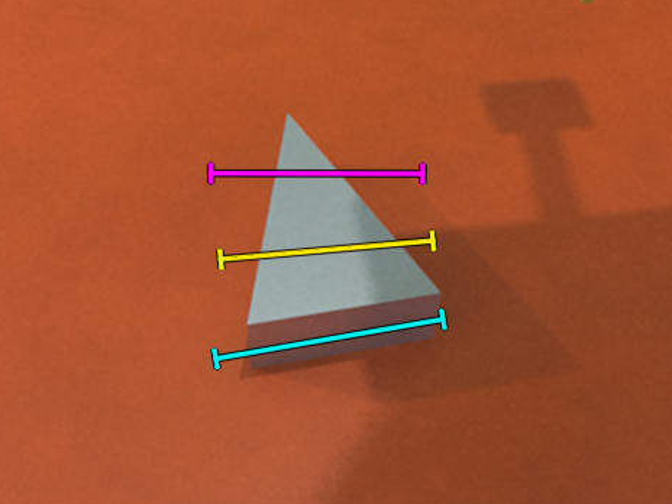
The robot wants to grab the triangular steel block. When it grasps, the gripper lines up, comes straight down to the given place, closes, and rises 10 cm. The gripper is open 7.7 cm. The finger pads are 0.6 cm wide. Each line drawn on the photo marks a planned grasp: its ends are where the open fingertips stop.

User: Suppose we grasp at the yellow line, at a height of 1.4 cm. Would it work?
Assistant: Yes.
